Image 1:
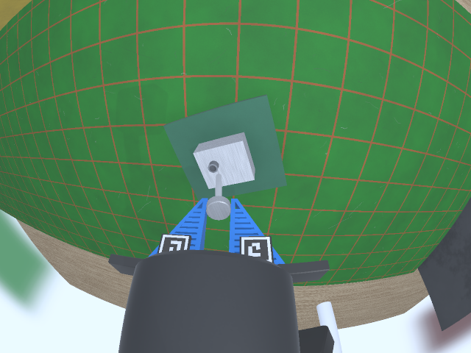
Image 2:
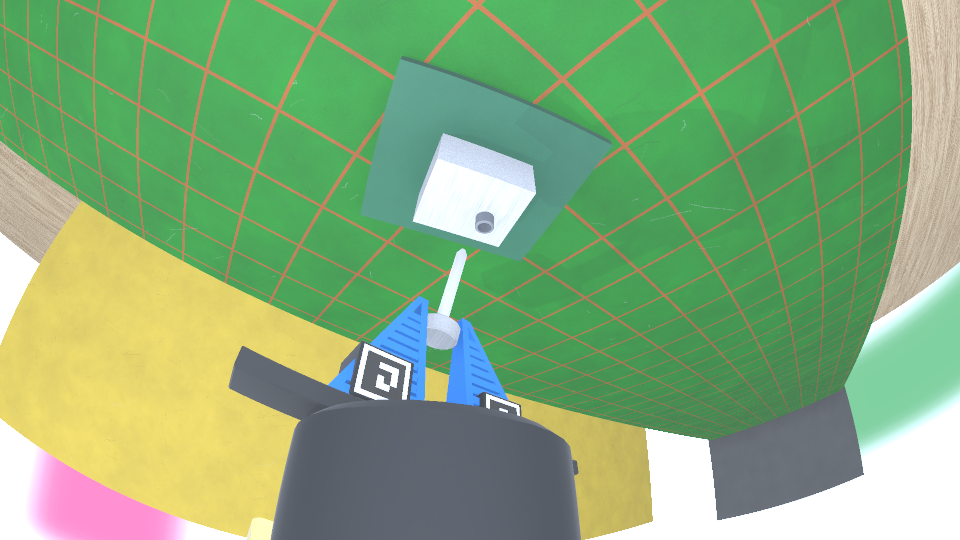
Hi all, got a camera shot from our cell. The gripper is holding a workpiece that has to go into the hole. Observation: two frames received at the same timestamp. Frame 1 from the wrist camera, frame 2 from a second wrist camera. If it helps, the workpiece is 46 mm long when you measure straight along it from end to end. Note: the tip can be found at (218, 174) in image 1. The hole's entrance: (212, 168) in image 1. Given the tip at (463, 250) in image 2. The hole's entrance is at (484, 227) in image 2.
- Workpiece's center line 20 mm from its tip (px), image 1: (218, 188)
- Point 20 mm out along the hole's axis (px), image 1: (208, 181)
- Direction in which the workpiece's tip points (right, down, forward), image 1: [-0.08, -0.51, 0.86]
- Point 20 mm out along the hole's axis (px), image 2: (483, 260)
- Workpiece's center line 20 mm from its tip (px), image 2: (452, 285)
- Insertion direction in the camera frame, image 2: [0.04, -0.79, 0.61]
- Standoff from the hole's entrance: 16 mm
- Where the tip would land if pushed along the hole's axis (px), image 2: (465, 224)
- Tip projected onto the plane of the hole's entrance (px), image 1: (221, 164)
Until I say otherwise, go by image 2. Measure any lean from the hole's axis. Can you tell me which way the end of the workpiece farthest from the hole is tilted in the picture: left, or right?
Left
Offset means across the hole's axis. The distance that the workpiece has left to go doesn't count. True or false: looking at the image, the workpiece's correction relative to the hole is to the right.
True
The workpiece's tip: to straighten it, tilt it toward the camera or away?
Toward, by 3°.
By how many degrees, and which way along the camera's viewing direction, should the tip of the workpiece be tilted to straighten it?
3° toward the camera
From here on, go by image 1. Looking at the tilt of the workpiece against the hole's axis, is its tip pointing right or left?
Left
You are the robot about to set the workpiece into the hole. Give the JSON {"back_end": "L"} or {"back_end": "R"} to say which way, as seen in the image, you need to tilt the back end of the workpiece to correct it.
{"back_end": "L"}
